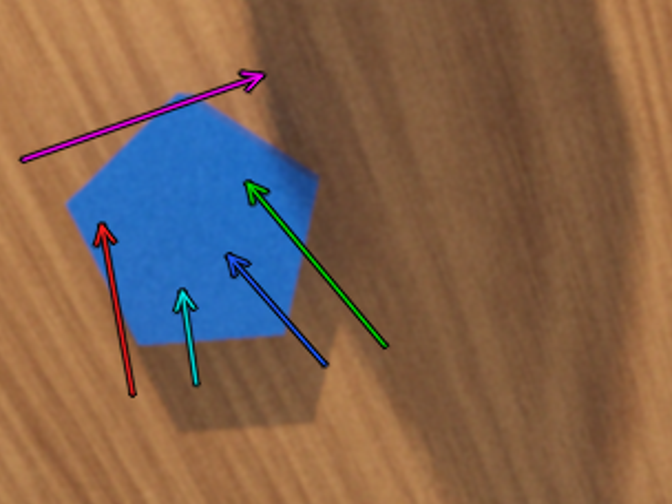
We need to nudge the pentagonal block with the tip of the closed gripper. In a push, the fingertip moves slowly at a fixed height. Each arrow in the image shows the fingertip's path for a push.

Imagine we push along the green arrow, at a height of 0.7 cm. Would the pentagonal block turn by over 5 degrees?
Yes.
